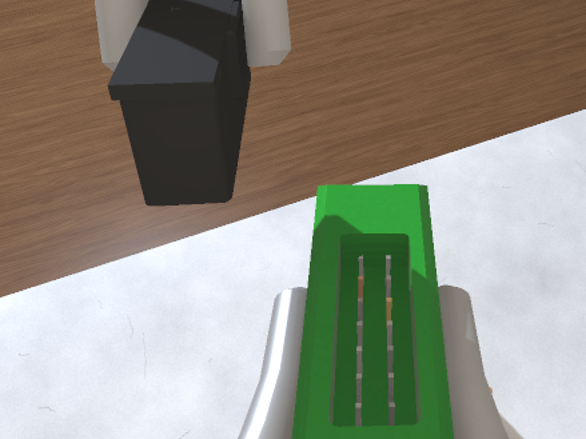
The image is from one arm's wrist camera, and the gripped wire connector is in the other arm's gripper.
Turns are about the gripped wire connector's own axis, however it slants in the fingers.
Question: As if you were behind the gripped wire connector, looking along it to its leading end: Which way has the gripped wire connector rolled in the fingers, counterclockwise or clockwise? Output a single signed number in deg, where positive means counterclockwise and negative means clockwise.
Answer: -5

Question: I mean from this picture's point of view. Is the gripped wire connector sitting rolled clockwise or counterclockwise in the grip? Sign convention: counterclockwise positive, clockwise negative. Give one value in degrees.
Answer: -5

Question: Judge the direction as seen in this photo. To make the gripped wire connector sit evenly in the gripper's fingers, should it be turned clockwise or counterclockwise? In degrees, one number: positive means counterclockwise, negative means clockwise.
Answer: 5

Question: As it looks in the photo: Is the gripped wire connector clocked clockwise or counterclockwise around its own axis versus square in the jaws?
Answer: clockwise
